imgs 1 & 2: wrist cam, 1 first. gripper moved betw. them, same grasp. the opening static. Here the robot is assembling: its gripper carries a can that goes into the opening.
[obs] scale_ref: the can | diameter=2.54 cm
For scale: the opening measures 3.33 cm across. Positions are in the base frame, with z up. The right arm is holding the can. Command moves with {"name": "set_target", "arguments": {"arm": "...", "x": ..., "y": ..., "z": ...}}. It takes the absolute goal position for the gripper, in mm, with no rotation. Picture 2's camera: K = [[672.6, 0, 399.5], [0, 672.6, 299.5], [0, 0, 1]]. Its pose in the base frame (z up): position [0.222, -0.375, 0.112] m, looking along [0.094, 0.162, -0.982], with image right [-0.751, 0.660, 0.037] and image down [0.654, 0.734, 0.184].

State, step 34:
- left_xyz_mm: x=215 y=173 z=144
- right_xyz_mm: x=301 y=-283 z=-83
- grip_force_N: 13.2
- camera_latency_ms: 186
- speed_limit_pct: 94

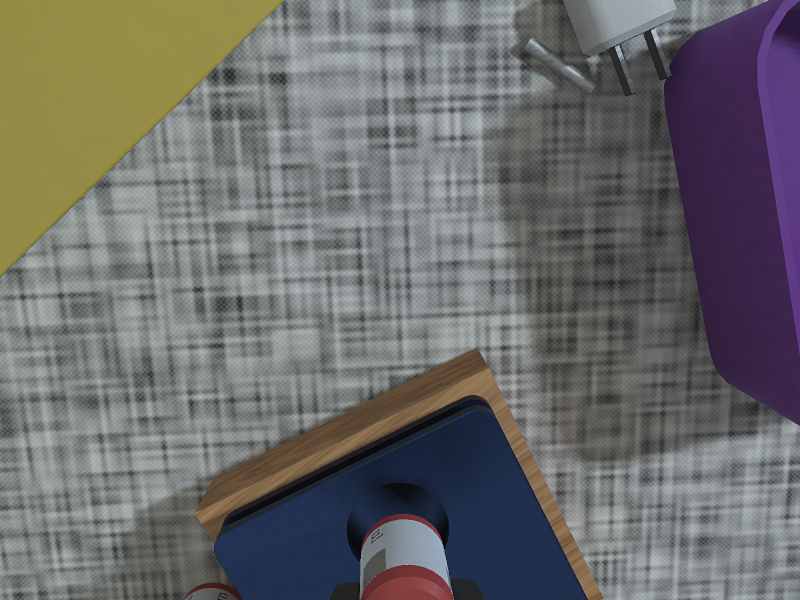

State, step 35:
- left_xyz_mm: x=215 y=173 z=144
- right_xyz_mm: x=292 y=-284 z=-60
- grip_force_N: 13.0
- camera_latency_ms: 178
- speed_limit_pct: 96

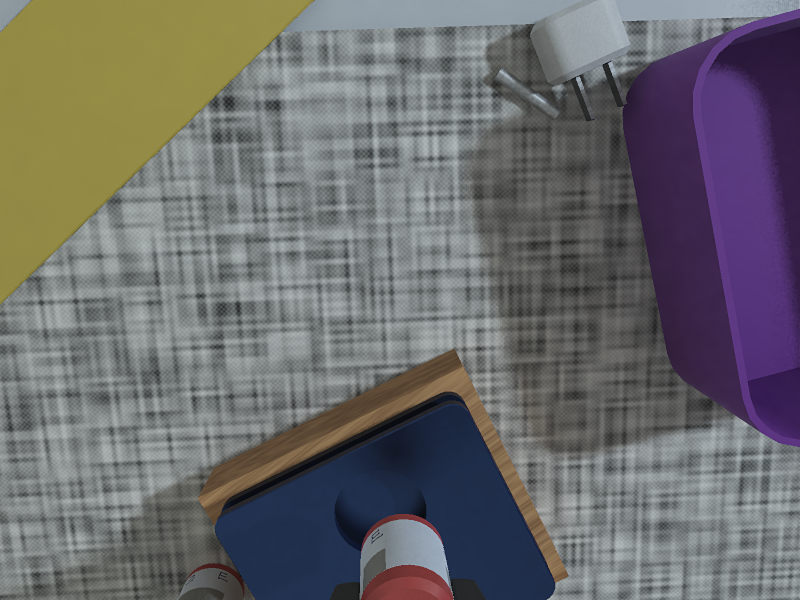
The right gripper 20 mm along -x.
{"name": "set_target", "arguments": {"arm": "right", "x": 272, "y": -284, "z": -60}}
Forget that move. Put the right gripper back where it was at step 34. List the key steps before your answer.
Now at x=292 y=-284 z=-60
Move by x=9 y=1 z=-23
x: 292 + 9 = 301
y: -284 + 1 = -283
z: -60 - 23 = -83
Answer: {"name": "set_target", "arguments": {"arm": "right", "x": 301, "y": -283, "z": -83}}
